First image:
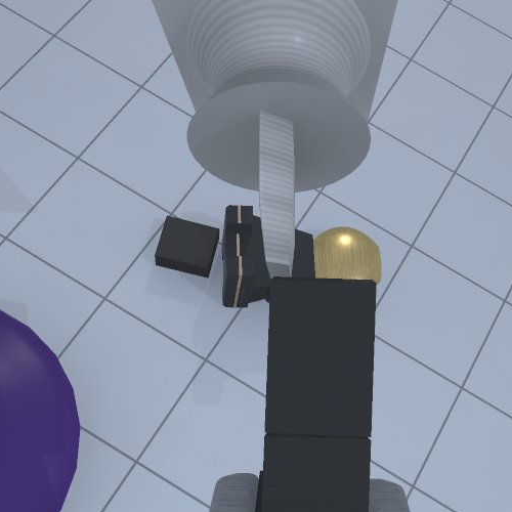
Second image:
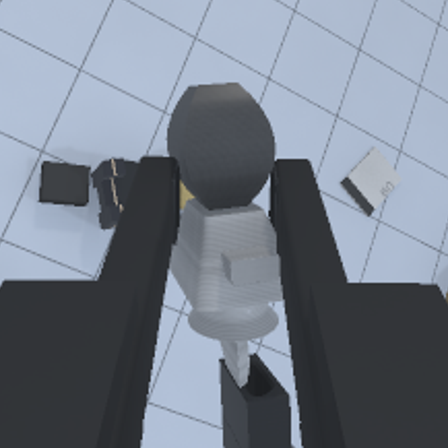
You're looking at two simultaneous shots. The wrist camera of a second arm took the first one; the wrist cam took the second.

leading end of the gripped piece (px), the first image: (279, 274)
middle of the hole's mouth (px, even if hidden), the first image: (317, 297)
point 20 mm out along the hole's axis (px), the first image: (323, 149)
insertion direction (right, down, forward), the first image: [-0.04, 1.00, -0.03]
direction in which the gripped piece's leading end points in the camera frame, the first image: [0.00, 1.00, -0.03]
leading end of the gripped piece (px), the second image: (237, 374)
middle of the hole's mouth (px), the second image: (252, 375)
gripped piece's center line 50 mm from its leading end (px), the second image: (221, 189)
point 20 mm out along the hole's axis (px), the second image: (249, 305)
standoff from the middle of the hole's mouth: 2 mm
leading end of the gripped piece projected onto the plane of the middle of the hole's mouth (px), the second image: (237, 382)
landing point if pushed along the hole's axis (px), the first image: (278, 292)
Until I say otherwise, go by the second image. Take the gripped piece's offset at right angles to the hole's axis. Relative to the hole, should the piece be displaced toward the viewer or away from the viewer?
Away from the viewer
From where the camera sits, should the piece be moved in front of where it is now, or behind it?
behind
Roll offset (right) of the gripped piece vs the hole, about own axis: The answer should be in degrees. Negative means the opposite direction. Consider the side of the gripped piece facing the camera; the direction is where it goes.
-1
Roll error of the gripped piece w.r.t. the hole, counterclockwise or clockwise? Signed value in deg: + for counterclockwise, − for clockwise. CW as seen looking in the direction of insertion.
-1
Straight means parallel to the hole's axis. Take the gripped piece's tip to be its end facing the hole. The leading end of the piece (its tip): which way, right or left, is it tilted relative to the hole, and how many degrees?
Right, 2°
